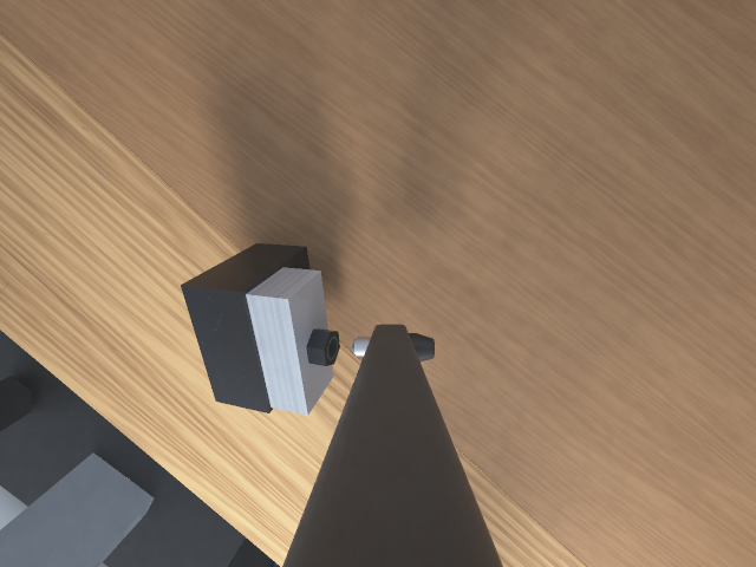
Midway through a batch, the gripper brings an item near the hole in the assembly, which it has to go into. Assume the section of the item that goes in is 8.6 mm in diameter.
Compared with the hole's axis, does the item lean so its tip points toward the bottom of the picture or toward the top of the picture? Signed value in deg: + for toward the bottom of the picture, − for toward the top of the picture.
6.3

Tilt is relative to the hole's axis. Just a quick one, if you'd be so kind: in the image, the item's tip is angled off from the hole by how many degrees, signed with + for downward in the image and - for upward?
+6.3°

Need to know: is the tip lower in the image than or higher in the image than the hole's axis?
higher

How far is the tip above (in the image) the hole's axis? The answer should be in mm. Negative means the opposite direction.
2.4
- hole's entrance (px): [332, 348]
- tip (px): [354, 346]
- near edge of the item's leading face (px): [352, 345]
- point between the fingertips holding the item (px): [390, 342]
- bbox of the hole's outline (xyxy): [328, 338, 336, 358]
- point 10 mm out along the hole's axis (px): [353, 351]
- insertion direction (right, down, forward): [-0.95, -0.09, 0.30]
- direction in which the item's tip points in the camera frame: [-0.97, 0.01, 0.26]
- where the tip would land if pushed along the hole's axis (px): [332, 342]
